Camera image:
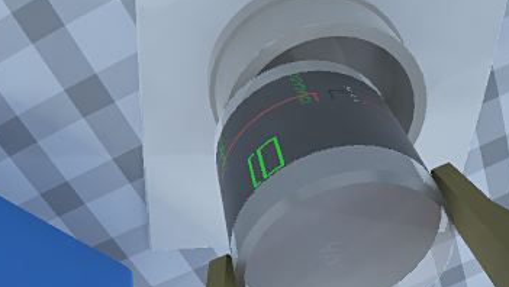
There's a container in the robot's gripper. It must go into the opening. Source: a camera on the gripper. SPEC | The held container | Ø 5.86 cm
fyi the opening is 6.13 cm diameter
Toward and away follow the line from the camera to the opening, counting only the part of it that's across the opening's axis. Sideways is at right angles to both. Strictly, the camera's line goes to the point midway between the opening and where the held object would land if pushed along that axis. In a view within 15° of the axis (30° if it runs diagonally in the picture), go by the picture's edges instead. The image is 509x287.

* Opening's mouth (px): [328, 120]
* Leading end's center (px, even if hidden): [302, 138]
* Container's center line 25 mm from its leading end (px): [319, 183]
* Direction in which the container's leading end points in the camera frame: [-0.11, -0.62, 0.78]
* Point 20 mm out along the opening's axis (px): [344, 154]
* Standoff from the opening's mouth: 3.9 mm
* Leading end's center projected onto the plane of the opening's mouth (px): [300, 131]
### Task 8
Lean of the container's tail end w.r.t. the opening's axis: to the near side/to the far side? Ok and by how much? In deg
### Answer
0 deg
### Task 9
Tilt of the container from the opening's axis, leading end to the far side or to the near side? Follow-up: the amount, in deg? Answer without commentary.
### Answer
0 deg
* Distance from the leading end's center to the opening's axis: 10.3 mm
